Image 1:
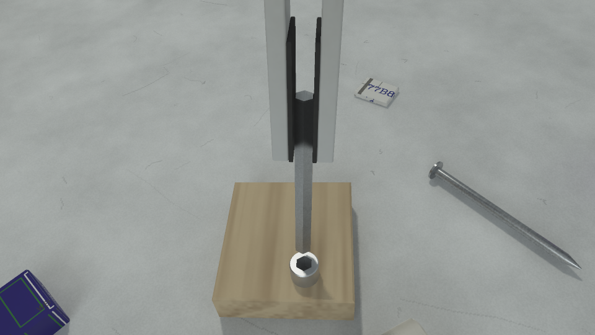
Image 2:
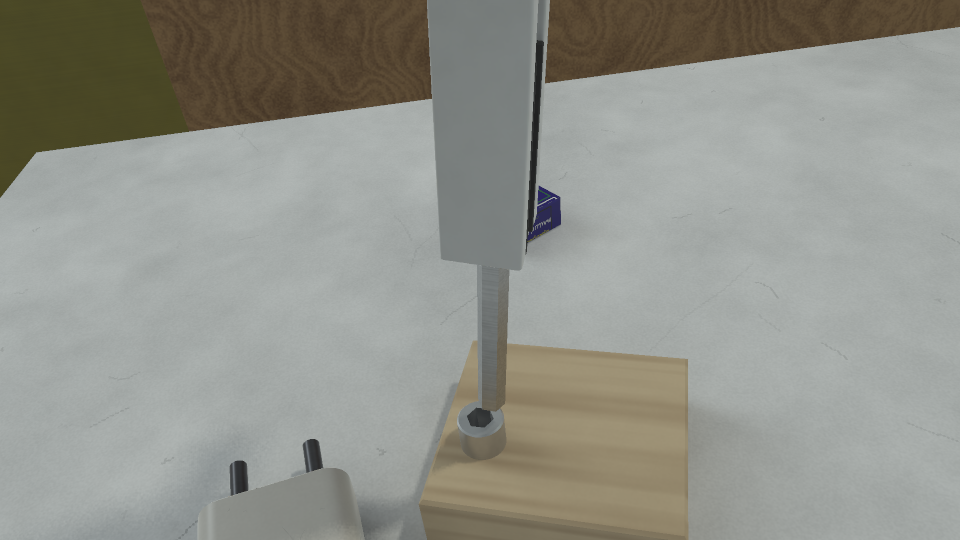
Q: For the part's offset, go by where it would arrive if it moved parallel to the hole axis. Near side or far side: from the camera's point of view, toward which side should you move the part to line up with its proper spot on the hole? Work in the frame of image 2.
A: Far side

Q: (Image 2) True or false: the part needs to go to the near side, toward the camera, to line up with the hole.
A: False

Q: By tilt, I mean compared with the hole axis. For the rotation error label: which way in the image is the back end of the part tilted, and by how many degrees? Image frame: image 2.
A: Right, 5°

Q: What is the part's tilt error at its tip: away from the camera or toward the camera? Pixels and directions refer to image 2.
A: The tip is off by 5° away from the camera.

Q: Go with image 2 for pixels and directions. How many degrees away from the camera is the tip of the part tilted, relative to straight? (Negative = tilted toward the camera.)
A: 5°

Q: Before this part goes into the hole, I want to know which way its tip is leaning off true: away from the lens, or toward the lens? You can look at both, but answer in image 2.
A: Away from the lens

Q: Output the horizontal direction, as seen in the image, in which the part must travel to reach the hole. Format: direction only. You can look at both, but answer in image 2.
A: left

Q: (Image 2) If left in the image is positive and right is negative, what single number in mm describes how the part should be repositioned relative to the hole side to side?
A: +3.1 mm
